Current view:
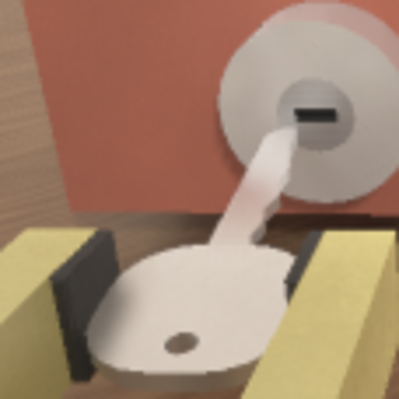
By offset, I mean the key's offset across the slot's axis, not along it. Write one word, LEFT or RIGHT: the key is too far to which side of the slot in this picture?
LEFT

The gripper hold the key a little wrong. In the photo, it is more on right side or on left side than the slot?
Left side

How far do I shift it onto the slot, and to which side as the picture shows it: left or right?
4.3 mm to the right

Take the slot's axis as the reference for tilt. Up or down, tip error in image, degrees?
Up 7°

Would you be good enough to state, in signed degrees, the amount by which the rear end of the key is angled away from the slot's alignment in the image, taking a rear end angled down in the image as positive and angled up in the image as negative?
+7°

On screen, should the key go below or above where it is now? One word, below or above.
above
